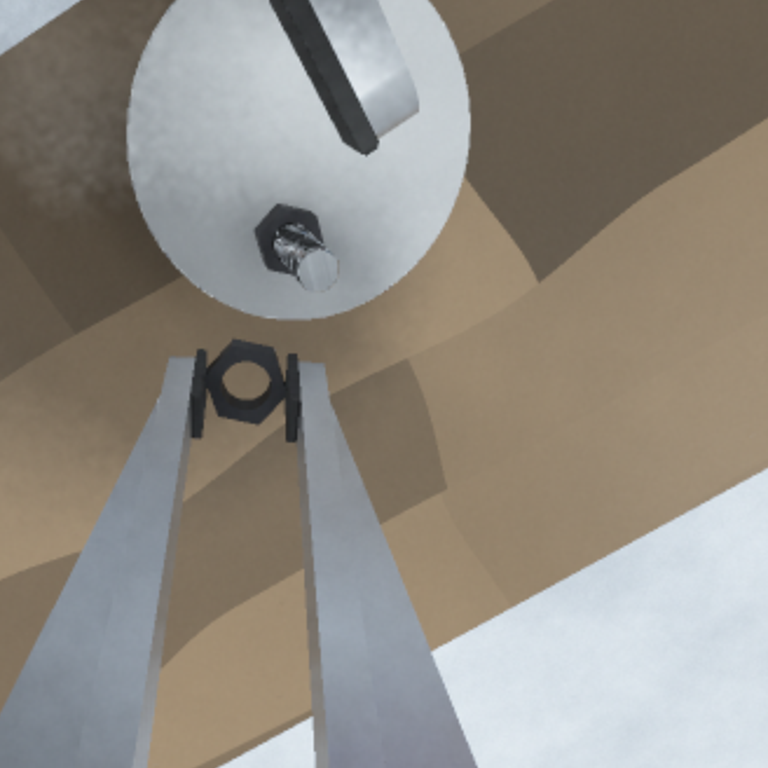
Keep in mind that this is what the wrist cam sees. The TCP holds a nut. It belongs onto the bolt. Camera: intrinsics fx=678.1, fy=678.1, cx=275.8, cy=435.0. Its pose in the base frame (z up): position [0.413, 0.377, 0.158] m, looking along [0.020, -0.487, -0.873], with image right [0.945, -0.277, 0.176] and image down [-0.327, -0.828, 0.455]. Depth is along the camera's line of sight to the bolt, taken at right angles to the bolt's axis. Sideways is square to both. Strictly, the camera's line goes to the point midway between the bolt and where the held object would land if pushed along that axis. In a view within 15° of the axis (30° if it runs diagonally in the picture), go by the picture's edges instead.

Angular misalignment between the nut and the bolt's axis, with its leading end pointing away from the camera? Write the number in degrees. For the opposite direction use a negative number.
11

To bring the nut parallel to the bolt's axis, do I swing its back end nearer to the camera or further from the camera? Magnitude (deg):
further, 11°

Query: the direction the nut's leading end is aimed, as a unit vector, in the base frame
[0.09, -0.18, -0.98]

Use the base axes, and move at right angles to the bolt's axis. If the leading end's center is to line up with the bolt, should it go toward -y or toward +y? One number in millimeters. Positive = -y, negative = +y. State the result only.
-13

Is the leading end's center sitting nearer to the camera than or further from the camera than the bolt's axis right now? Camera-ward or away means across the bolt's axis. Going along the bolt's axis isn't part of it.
further

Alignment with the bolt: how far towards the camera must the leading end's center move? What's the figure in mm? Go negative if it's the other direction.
9

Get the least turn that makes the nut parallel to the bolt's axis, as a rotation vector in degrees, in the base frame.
[10, 5, 0]

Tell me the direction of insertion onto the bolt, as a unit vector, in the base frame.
[0.00, 0.00, -1.00]

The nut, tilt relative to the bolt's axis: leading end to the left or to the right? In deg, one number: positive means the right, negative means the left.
3
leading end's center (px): (246,376)
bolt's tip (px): (318,271)
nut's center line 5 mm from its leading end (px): (246,383)
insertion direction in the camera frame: [-0.18, -0.46, 0.87]
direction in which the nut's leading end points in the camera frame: [-0.03, -0.33, 0.94]
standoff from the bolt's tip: 3 mm
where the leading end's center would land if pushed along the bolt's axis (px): (244,370)
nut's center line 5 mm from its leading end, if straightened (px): (250,387)
